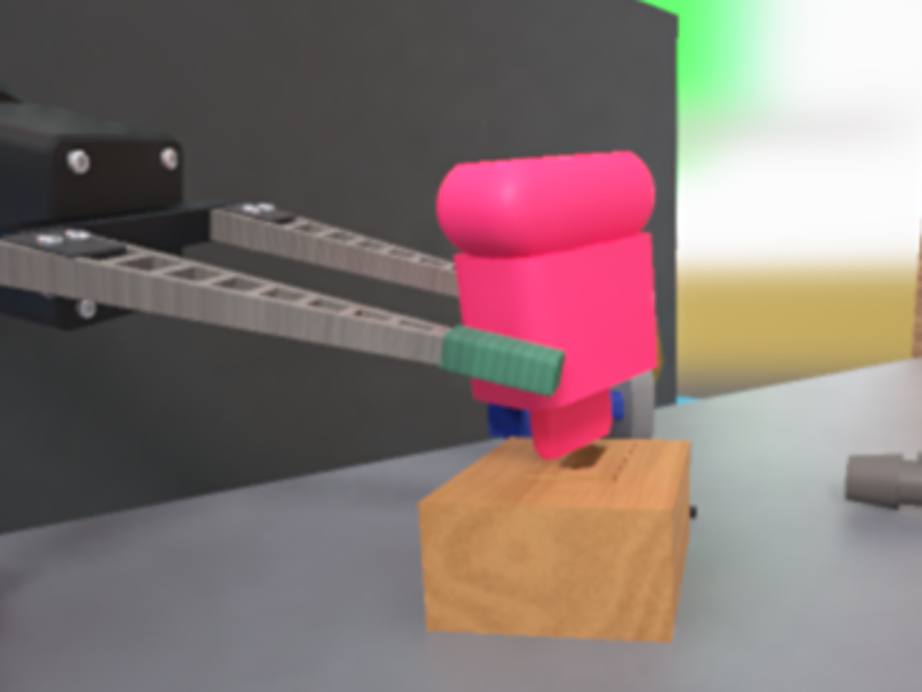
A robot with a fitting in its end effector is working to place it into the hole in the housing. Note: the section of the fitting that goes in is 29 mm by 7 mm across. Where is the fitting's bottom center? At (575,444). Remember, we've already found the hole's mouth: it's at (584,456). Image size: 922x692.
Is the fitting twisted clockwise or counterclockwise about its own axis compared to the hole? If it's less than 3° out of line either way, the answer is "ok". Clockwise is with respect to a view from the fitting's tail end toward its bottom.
Clockwise
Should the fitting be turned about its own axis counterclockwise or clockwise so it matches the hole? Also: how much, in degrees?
31.0° counterclockwise
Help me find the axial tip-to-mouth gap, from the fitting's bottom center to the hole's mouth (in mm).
4
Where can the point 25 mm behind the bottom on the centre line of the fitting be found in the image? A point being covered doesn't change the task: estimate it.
(566,356)
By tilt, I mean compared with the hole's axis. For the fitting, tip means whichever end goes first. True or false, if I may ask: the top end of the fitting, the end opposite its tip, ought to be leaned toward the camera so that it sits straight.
False
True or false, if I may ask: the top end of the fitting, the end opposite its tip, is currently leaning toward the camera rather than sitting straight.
True
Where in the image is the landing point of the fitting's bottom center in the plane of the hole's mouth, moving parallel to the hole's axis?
(575,457)
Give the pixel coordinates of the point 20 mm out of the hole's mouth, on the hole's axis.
(582,385)
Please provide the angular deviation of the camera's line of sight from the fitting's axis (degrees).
70.1
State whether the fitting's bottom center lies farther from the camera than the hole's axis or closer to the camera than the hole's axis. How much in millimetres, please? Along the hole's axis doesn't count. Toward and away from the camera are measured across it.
Hard to tell from this view: somewhere between 10 mm closer and 4 mm farther. I'd look again from closer, or from another side.
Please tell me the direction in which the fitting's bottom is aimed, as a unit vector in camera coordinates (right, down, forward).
[0.07, 0.93, 0.37]
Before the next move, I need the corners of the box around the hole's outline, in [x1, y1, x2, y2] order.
[558, 445, 607, 469]
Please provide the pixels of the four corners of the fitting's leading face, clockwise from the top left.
(535,456), (595,428), (612,432), (552,460)
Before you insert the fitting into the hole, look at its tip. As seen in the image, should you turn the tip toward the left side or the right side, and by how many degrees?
The left side, 3.9 degrees
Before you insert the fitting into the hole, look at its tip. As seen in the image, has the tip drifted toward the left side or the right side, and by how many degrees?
The right side, 3.9 degrees
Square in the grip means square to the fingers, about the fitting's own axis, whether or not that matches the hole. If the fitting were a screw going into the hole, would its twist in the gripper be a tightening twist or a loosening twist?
It would be a tightening twist of 31.0 degrees.
